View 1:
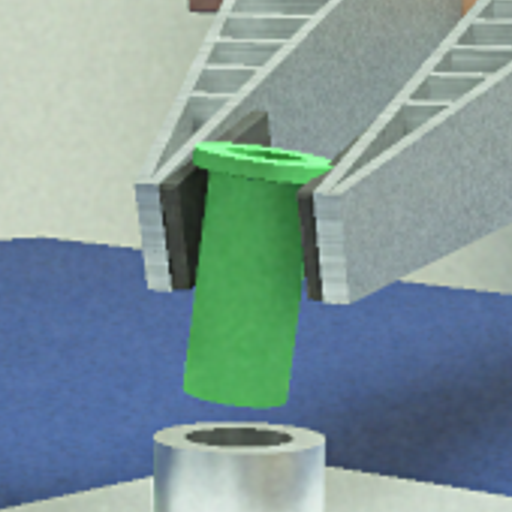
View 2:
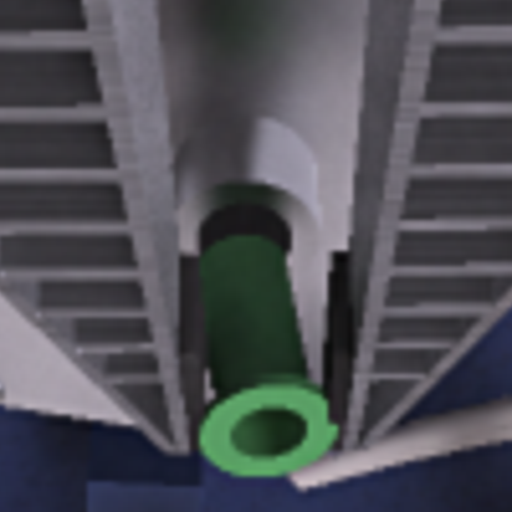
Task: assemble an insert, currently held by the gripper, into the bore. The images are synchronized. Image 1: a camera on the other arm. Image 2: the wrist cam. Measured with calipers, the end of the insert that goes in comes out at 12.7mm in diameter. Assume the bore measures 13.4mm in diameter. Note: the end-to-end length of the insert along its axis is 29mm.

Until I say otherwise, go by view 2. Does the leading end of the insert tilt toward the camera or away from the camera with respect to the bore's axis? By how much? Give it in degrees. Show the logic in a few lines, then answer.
If it were straight, the insert would be seen about 43° from end-on
It's seen about 43° from end-on
Its tail end leans 43 - 43 = 0°
=> 0 degrees

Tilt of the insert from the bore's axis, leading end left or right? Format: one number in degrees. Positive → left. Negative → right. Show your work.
Leading end at (241, 270)
20 mm back along its center line: (259, 378)
If it were straight, that would be at (241, 379)
The difference has a component of 19.0 px right
At about 7.87 px/mm, that's 19.0 / 7.87 = 2.4 mm
Its tail end leans asin(2.4 / 20) = 7° that way, so its leading end points left
=> +7

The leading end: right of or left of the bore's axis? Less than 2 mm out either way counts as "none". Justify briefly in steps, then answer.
Leading end at (241, 270), bore at (244, 240)
Gap along the axis ≈ 5.3 mm
Pushed straight in, it lands at (241, 244)
Its miss has a component of 2.8 px left
Scale that way ≈ 7.26 px/mm
Offset = 2.8 / 7.26 = 0.4 mm
=> none

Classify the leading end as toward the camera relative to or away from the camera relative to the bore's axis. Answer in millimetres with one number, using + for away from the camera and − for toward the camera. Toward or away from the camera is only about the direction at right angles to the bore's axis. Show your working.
View 2: leading end at (241, 270), bore at (244, 240)
View 1: leading end at (234, 394), bore at (239, 437)
Let g be the gap along the axis, d the offset away from view 2's camera, and s the offset to the right in view 2
s ≈ -0.4 mm
In view 2 it looks 4.1 mm out along the axis: 0.67 g + 0.75 d = 4.1
In view 1 it looks 5.2 mm out along the axis: 0.98 g - 0.16 d - 0.08 s = 5.2
Solving: g = 5.4 mm, d = 0.7 mm
=> +0.7
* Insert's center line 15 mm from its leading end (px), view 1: (250, 272)
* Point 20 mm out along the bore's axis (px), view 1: (242, 273)
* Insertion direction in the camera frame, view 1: [-0.03, 0.99, 0.17]
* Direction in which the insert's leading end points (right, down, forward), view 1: [-0.14, 0.97, 0.21]
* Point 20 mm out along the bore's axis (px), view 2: (244, 345)
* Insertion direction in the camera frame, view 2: [0.00, -0.80, 0.61]
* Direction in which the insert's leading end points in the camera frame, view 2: [-0.12, -0.79, 0.60]
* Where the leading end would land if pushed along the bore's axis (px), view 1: (234, 437)

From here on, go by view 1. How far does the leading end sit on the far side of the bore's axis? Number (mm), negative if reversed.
-0.4

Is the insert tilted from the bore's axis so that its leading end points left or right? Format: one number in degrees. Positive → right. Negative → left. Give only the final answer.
-6

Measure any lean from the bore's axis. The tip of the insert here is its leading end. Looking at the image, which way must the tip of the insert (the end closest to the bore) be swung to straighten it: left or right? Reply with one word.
right

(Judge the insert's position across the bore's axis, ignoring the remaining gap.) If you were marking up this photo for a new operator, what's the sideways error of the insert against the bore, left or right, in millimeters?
Left, 0.6 mm
